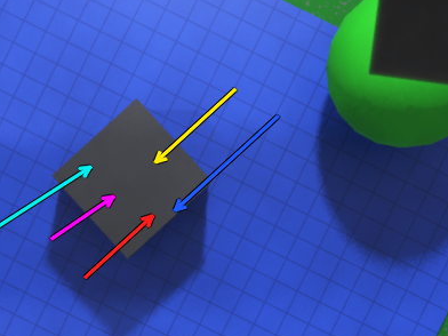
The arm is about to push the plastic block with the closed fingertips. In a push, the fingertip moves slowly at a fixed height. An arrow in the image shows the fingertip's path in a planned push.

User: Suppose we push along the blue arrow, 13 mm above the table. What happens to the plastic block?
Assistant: It slides, and turns clockwise by about 35° (seen from above).
